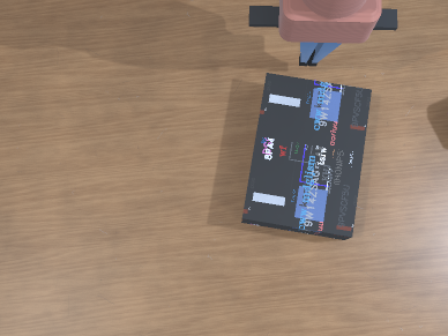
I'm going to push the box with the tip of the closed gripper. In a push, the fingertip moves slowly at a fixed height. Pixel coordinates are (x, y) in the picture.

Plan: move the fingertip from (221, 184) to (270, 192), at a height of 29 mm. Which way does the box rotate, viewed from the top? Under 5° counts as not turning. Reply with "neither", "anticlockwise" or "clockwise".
anticlockwise
